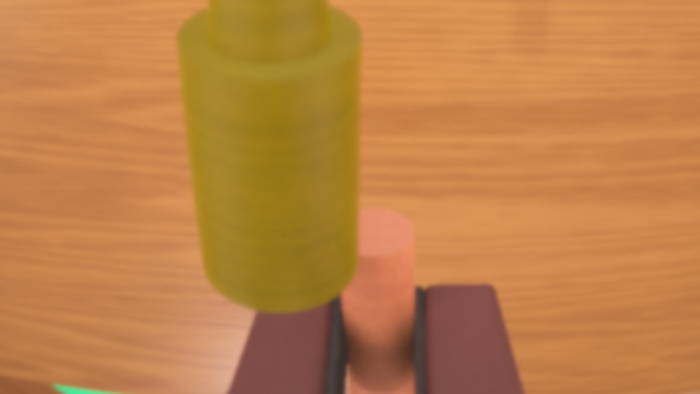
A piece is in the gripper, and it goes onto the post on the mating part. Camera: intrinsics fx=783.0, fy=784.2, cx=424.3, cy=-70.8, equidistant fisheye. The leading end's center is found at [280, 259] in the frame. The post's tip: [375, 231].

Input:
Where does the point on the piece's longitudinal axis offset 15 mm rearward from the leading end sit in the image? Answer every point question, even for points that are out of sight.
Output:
[273, 131]

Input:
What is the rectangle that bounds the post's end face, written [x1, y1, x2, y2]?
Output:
[336, 208, 413, 256]

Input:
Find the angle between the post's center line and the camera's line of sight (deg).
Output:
50

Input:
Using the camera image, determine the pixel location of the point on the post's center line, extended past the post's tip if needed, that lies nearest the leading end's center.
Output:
[374, 210]

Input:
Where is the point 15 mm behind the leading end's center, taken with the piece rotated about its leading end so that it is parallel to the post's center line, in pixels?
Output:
[265, 128]

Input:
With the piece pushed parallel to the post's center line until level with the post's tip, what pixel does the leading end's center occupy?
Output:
[283, 280]

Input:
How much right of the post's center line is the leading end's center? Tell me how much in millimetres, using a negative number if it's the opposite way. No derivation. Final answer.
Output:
-9.7

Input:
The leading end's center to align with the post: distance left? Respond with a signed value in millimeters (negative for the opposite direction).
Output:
-9.7

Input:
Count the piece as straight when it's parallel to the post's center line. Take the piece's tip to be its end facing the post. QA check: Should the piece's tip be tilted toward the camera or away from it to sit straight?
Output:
The tip should be tilted 2° toward the camera.

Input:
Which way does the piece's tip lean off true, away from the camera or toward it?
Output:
Away

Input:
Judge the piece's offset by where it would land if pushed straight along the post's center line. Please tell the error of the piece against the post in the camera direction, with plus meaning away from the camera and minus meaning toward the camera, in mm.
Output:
-6.8 mm

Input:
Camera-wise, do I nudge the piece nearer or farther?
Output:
farther

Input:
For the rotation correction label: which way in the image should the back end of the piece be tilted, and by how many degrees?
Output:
Left, 3°

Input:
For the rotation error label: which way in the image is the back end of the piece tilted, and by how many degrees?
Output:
Right, 3°
